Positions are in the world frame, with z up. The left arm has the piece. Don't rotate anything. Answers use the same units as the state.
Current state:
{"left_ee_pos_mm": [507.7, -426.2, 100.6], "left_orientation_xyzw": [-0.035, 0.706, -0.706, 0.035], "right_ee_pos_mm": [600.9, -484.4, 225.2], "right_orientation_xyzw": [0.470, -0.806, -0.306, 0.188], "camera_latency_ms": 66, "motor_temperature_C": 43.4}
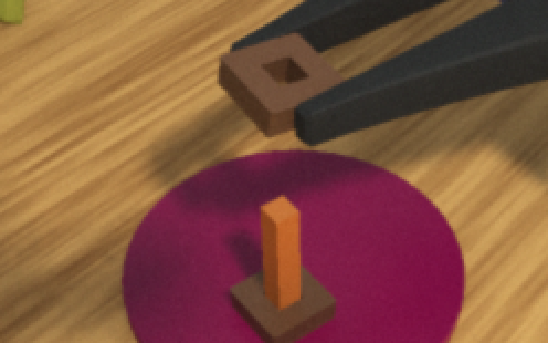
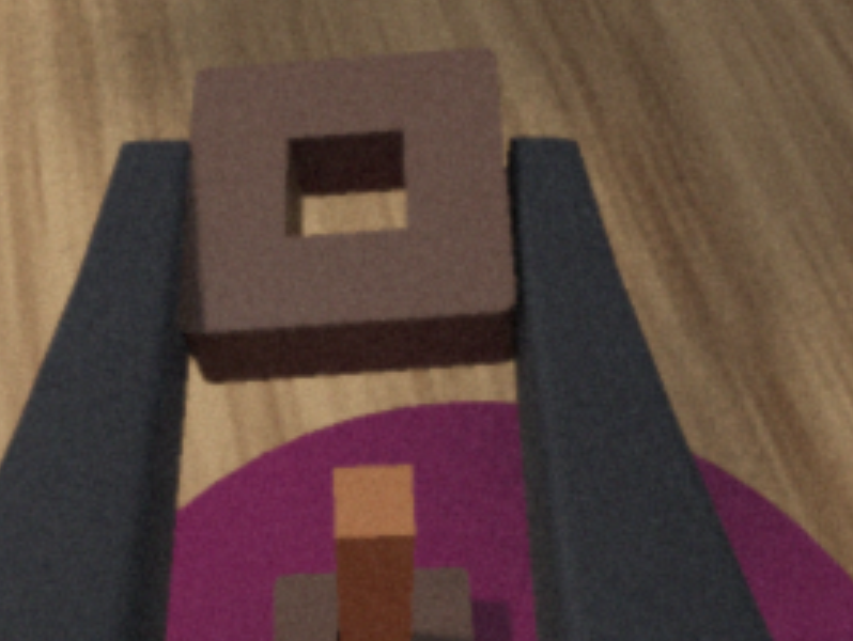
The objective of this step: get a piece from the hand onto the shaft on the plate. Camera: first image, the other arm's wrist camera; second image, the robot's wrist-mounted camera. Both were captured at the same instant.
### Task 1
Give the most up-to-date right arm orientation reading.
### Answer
[0.470, -0.806, -0.306, 0.188]
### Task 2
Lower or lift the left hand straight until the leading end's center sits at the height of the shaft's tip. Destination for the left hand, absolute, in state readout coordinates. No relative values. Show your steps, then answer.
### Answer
Now at [507.7, -426.2, 100.6]
Move by [0.0, 0.0, -42.9]
x: 507.7 + 0.0 = 507.7
y: -426.2 + 0.0 = -426.2
z: 100.6 - 42.9 = 57.7
So: [507.7, -426.2, 57.7]
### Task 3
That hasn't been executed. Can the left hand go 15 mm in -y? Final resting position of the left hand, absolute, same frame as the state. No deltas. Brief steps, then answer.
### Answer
Now at [507.7, -426.2, 100.6]
Move by [0.0, -15.0, 0.0]
x: 507.7 + 0.0 = 507.7
y: -426.2 - 15.0 = -441.2
z: 100.6 + 0.0 = 100.6
So: [507.7, -441.2, 100.6]
